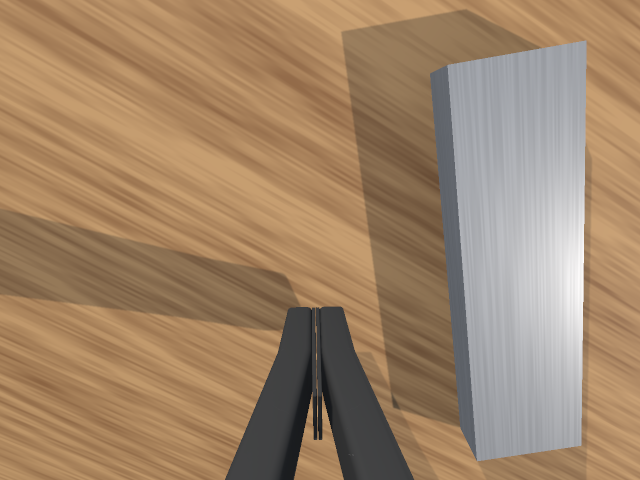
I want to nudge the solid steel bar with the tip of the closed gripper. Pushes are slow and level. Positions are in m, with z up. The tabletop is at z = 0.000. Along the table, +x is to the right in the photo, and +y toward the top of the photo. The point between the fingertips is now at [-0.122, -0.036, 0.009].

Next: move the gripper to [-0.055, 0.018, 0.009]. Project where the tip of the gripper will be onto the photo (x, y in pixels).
[546, 156]

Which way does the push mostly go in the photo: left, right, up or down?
right

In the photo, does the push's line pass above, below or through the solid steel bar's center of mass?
Above it

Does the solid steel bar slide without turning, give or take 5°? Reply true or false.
false
